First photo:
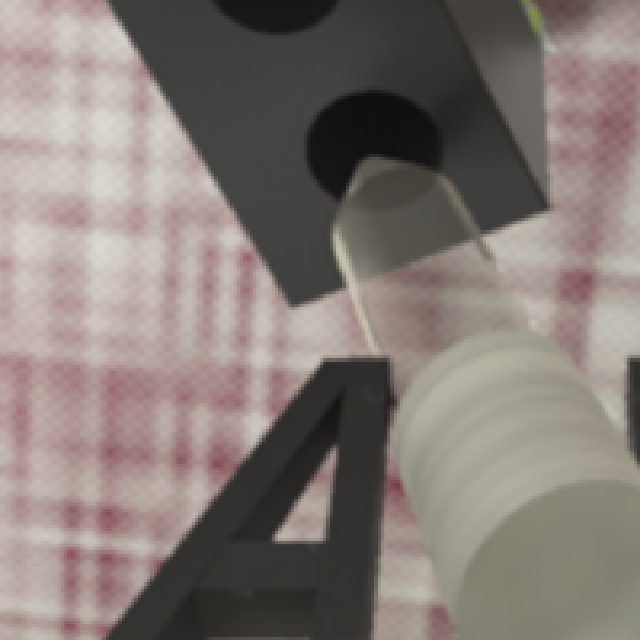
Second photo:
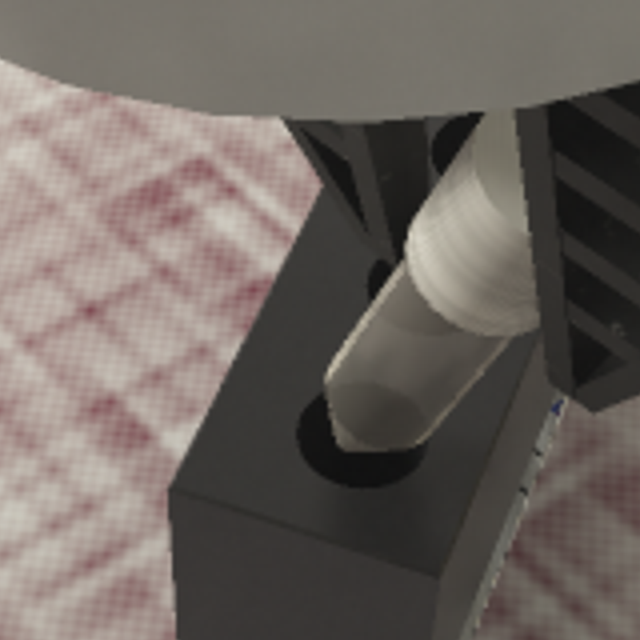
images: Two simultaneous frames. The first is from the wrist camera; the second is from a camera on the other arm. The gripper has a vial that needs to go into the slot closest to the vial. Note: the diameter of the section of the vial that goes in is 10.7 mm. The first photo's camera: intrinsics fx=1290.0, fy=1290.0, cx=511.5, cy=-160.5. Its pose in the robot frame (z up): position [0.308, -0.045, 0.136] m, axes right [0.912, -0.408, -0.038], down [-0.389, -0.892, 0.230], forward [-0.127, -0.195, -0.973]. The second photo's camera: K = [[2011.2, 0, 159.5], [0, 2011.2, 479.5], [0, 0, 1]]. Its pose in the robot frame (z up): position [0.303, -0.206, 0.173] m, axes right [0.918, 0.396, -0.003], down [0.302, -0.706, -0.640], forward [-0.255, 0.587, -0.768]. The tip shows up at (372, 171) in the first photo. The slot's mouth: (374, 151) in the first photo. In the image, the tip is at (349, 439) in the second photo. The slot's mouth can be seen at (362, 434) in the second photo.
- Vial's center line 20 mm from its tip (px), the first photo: (433, 299)
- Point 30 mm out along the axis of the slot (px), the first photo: (328, 400)
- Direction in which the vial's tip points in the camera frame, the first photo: [-0.32, -0.23, 0.92]
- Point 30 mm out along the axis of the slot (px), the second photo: (378, 213)
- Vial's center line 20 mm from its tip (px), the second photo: (424, 341)
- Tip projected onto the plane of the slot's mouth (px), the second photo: (349, 442)
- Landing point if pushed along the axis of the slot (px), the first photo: (373, 167)
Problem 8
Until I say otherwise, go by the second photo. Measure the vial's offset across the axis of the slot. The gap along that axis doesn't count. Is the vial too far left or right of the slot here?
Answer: left
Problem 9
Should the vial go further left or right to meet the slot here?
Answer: right
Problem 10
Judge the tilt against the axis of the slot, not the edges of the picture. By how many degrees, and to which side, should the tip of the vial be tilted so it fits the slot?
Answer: 17° to the right
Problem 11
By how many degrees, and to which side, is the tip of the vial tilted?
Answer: 17° to the left
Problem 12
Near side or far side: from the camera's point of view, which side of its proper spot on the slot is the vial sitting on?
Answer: Near side
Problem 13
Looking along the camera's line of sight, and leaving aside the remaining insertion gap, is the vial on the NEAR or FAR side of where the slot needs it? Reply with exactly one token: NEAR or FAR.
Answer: NEAR
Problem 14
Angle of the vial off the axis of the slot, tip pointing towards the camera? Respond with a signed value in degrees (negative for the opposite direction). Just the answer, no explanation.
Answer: -10
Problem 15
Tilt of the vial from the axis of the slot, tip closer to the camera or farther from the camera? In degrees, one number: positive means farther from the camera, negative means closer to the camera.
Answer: 10
